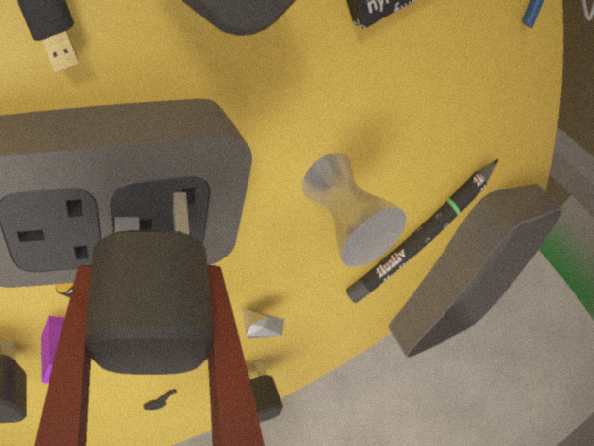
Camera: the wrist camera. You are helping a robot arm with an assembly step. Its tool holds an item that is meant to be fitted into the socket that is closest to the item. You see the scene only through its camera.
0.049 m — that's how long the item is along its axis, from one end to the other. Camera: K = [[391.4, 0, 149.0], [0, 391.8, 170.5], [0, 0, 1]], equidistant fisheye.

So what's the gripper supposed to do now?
Swing the item's back end 11 degrees right and 7 degrees to the near side, pivoting on its tip. Move the item 3.4 mm right and 6.5 mm to the far side. Then guide it straight in.
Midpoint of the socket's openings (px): [160, 223]
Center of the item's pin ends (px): [149, 219]
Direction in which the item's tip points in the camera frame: [0.00, -0.70, 0.71]
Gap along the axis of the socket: 3.5 mm
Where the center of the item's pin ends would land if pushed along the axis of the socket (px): [147, 212]
